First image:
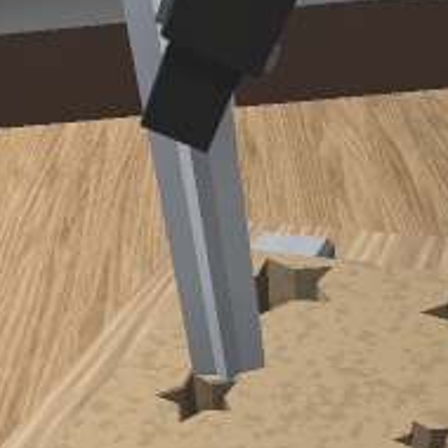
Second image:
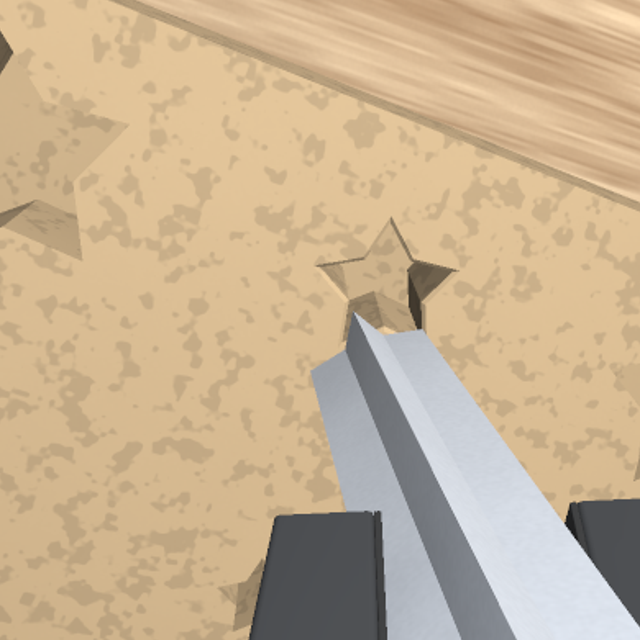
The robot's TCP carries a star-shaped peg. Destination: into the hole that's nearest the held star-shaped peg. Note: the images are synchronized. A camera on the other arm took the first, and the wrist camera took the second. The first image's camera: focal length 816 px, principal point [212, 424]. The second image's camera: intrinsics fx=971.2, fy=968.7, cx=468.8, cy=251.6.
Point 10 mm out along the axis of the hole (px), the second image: [392, 308]
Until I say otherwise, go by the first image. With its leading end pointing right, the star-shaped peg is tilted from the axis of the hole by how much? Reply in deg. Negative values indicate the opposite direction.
3
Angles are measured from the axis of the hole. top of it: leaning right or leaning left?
left
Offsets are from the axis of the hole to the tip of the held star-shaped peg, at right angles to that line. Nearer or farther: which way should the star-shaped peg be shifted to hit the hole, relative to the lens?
Farther
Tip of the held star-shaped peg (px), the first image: [230, 366]
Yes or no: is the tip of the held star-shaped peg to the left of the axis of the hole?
No
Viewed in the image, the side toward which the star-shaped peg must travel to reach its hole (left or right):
Left
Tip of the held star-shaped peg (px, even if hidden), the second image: [372, 365]
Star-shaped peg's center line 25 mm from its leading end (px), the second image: [397, 419]
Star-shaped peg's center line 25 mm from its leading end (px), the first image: [216, 279]
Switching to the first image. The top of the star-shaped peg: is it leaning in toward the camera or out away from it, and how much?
Out away from the camera, 4 degrees
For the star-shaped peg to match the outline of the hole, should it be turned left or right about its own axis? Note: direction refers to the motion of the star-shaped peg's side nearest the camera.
Left
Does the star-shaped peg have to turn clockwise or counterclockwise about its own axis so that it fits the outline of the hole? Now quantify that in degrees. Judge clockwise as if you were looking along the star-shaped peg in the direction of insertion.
21 degrees clockwise
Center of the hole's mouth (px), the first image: [200, 394]
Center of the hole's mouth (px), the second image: [386, 291]
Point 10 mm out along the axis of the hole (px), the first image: [197, 364]
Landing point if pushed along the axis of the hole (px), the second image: [367, 342]
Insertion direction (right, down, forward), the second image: [-0.17, -0.25, 0.95]
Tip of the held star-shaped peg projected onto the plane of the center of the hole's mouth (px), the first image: [233, 400]
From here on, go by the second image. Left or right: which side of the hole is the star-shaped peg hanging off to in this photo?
left
